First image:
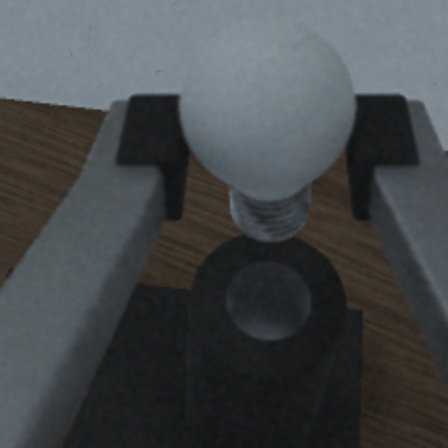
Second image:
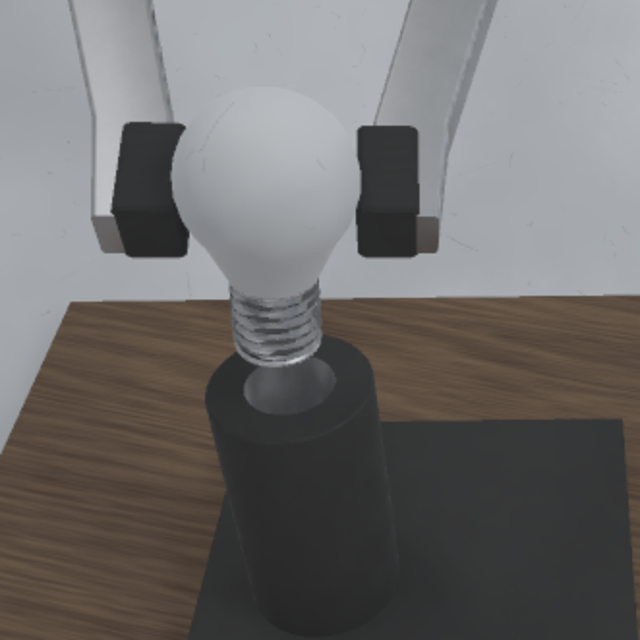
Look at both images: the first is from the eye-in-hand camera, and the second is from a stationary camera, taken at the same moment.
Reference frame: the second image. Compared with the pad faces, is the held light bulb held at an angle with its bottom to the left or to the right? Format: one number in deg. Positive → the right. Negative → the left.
-1
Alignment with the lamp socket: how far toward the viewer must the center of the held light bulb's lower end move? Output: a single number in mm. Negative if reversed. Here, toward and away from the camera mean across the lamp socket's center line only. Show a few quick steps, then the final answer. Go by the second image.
The second image: bottom at (278, 341), lamp socket at (289, 384)
The first image: bottom at (270, 208), lamp socket at (268, 299)
Let g be the gap along the axis, d the offset away from the second image's camera, and s the offset to the right in the second image
s ≈ -0.6 mm
In the second image it looks 7.0 mm out along the axis: 0.76 g + 0.65 d = 7.0
In the first image it looks 15.3 mm out along the axis: 0.45 g - 0.84 d - 0.3 s = 15.3
Solving: g = 16.9 mm, d = -9.0 mm
Answer: -9.0
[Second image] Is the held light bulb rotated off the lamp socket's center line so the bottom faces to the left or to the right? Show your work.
Bottom at (278, 341)
30 mm back along its center line: (267, 181)
If it were straight, that would be at (247, 183)
The difference has a component of 20.0 px to the right
At about 7.08 px/mm, that's 20.0 / 7.08 = 2.8 mm
Its top leans asin(2.8 / 30) = 5° that way, so its bottom points to the left
Answer: left
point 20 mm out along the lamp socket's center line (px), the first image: (278, 244)
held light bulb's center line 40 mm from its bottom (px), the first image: (266, 64)
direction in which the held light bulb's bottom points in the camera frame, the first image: [0.02, 0.65, 0.76]
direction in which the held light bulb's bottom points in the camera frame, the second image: [-0.10, 0.78, 0.62]
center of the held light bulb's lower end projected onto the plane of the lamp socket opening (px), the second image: (292, 418)
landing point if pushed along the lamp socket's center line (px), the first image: (263, 256)
